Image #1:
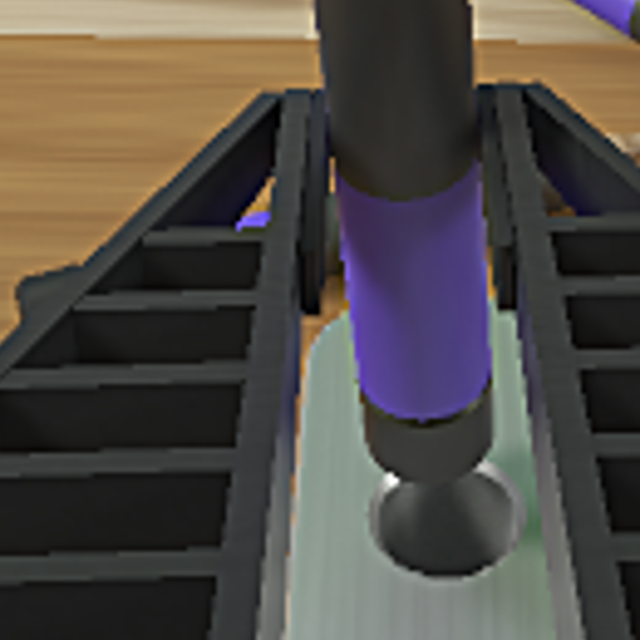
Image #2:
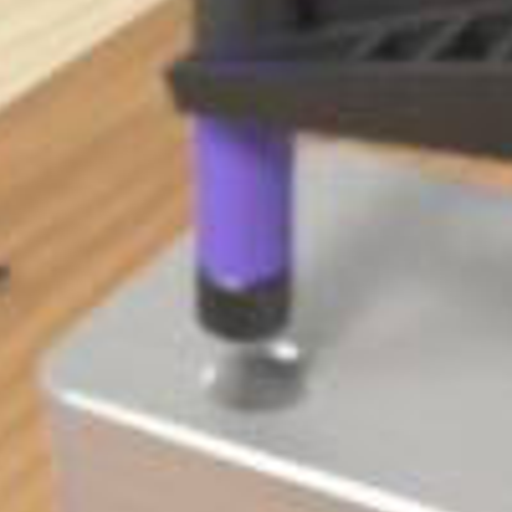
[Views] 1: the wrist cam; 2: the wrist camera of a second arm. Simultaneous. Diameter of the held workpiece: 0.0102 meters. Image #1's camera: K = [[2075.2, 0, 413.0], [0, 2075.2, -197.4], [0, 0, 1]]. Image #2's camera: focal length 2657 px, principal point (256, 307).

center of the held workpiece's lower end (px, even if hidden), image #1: (430, 436)
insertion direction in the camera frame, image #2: [0.06, 0.84, 0.55]
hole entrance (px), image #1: (446, 514)
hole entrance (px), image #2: (261, 378)
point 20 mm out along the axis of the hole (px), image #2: (249, 216)
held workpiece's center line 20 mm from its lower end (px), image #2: (244, 160)
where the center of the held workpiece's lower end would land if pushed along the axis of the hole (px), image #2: (248, 382)
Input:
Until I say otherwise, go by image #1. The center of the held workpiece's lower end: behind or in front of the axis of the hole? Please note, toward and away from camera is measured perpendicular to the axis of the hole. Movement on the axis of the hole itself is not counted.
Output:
behind
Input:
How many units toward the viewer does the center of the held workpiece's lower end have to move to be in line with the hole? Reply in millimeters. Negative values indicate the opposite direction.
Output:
1
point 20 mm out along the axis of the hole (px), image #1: (441, 330)
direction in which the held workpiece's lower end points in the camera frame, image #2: [-0.01, 0.79, 0.61]
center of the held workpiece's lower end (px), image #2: (243, 319)
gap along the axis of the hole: 8 mm
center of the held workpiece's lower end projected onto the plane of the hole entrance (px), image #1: (432, 505)
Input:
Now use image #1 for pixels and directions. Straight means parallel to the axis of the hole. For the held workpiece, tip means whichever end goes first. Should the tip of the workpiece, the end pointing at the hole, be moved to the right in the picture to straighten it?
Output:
No
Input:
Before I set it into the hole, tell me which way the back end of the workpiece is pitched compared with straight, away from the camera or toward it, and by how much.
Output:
Toward the camera by 6°
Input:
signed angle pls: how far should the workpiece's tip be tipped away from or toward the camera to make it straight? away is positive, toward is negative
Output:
-6°
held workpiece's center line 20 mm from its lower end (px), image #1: (415, 264)
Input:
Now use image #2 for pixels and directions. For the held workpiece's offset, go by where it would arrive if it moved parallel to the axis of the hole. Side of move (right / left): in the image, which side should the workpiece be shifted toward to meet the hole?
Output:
Right
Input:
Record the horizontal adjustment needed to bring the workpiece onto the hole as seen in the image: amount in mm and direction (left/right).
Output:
1 mm right
